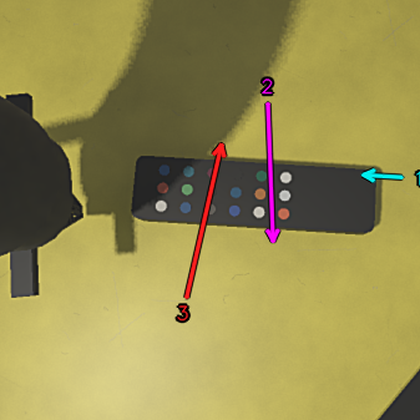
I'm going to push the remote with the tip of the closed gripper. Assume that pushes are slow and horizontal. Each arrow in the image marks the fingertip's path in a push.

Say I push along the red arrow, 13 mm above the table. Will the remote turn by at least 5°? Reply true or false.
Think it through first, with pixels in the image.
The push goes from [186, 296] to [221, 145].
In the image, it goes mostly up.
The center of mass is at [254, 195].
The push's line passes left of the center of mass.
Pushing up, left of the center of mass, turns it clockwise.
Answer: true
